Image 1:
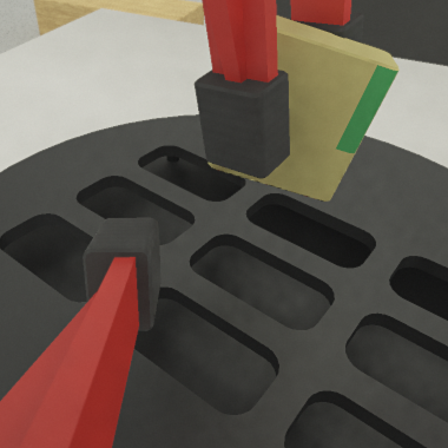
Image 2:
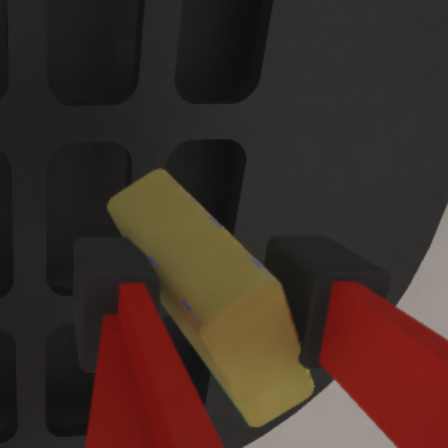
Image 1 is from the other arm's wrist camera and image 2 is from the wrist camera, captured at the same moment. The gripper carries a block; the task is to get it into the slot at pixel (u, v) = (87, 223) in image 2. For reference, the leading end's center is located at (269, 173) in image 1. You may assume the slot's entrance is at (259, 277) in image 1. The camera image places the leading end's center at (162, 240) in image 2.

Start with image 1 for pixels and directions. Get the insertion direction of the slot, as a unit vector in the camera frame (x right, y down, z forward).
[-0.05, 0.76, 0.65]
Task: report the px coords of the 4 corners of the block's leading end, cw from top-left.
(213, 145), (324, 179), (328, 203), (208, 167)
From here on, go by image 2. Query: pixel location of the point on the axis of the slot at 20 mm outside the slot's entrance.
(108, 263)
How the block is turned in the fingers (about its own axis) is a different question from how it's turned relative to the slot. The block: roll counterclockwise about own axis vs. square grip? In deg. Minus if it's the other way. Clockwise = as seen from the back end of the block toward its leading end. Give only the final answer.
29
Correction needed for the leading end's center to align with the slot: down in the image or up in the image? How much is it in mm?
Down, 6 mm
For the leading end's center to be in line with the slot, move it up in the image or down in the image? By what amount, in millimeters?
Down, 6 mm
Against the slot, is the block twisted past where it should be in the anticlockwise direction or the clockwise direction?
anticlockwise
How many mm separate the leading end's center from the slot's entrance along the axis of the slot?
24 mm
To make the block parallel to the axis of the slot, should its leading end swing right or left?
Right
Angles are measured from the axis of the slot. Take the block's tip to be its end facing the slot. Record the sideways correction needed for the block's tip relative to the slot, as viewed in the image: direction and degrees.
Right, 9°
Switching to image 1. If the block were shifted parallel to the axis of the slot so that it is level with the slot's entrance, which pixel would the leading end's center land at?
(258, 248)
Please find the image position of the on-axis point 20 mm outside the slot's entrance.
(269, 215)
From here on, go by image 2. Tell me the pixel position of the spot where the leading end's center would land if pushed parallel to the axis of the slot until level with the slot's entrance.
(127, 196)
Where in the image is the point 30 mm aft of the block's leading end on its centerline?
(257, 355)
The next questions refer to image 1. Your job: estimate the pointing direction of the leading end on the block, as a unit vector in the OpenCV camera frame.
[-0.27, 0.75, 0.61]
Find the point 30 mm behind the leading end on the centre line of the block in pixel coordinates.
(321, 46)
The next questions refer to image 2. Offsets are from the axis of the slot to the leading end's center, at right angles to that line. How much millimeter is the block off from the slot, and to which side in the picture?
9 mm to the right
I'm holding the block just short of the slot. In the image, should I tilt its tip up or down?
Down
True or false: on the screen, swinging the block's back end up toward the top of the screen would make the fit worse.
False
